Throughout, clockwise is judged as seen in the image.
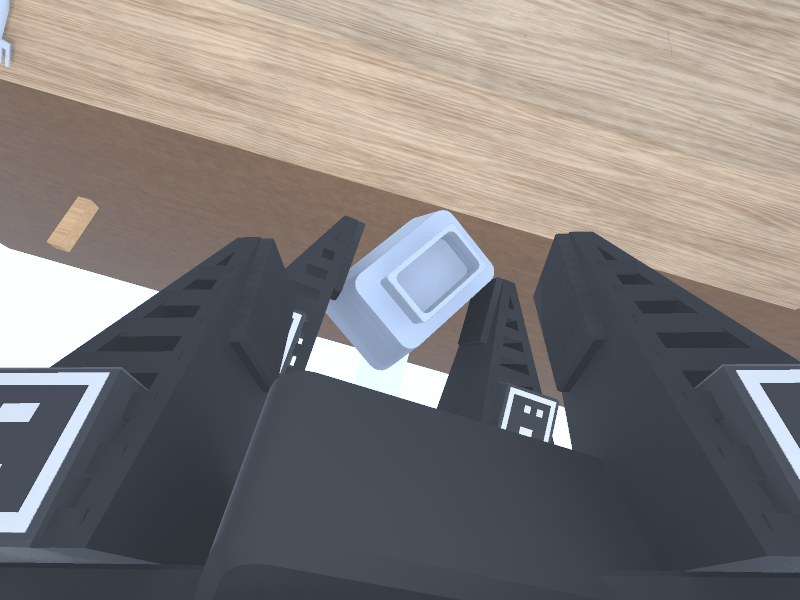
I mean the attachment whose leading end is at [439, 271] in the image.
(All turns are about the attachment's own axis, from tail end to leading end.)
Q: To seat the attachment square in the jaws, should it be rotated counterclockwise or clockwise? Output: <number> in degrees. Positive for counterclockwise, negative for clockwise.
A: +31
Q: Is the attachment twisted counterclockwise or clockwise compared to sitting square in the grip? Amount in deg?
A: clockwise, 31 degrees
